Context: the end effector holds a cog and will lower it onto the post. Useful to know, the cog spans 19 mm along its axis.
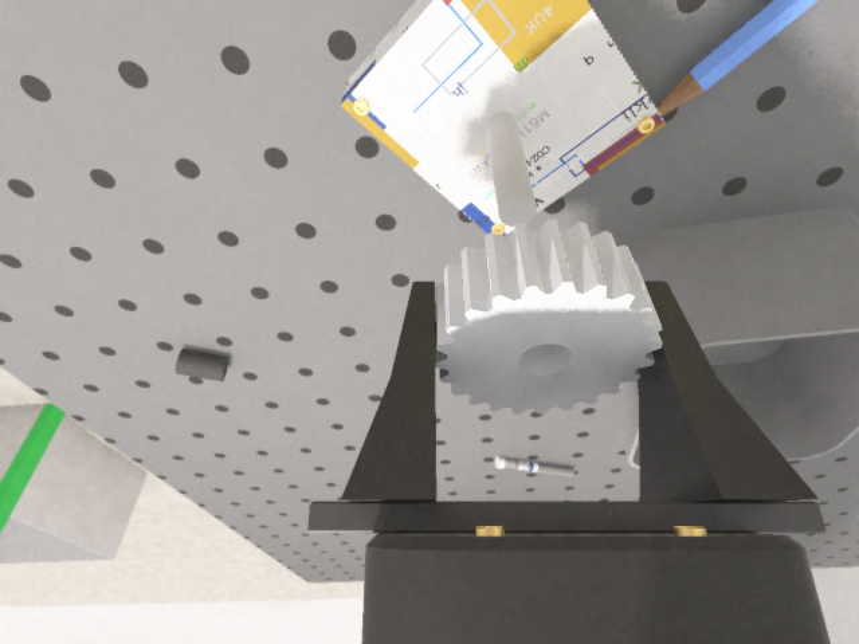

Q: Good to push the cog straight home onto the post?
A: Yes. It's lined up and straight, so push it straight on.
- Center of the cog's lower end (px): [533, 299]
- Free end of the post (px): [517, 212]
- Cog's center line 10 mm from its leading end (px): [539, 329]
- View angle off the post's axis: 38.6°
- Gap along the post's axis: 3.65 cm
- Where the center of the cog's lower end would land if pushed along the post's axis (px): [517, 212]
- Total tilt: 0.0°
